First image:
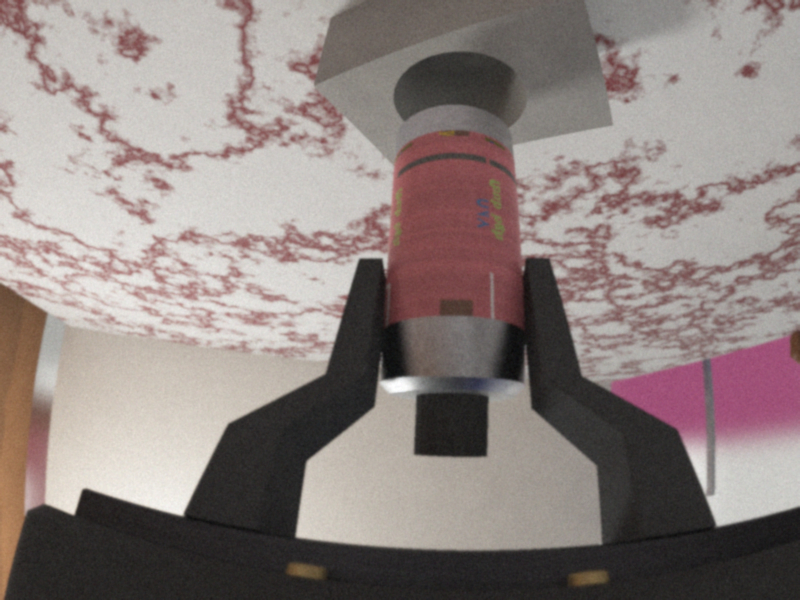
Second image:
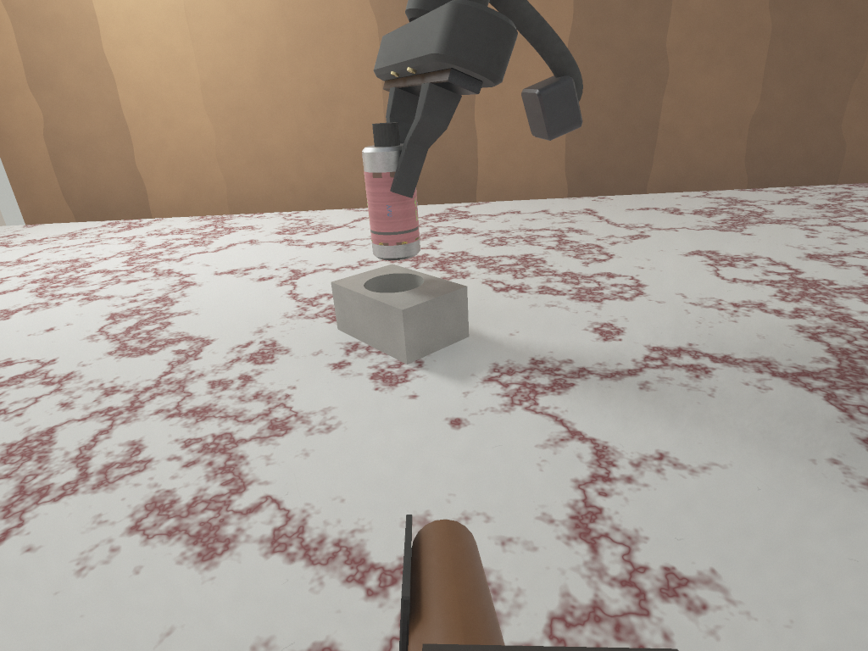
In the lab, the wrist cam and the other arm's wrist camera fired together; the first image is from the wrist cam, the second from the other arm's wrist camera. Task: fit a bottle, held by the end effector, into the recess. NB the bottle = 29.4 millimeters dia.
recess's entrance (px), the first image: (460, 101)
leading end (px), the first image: (454, 137)
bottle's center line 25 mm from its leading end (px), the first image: (454, 223)
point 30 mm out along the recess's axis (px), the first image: (462, 188)
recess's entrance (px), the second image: (394, 282)
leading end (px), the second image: (397, 254)
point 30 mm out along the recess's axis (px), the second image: (389, 235)
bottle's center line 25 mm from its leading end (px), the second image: (393, 214)
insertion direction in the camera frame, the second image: [0.06, 0.92, 0.40]
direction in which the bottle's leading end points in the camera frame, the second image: [0.06, 0.92, 0.40]
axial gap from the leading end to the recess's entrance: 17 mm
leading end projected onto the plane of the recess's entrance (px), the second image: (399, 280)
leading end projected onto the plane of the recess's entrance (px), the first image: (453, 91)
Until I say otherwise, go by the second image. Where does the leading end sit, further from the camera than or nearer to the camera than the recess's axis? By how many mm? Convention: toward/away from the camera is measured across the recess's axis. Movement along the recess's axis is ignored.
3 mm further
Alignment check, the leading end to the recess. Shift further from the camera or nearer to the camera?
nearer
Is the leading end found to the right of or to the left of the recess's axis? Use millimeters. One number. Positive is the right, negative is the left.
3
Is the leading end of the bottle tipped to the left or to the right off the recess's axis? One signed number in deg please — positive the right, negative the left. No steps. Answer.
0
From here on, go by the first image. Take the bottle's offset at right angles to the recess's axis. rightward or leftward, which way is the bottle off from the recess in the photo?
leftward
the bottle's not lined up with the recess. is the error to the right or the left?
to the left
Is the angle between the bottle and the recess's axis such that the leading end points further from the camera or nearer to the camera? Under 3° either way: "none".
none
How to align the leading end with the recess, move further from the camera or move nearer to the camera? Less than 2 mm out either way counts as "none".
further
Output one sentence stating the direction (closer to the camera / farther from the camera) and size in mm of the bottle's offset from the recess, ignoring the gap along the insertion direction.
The bottle is 4 mm closer to the camera.
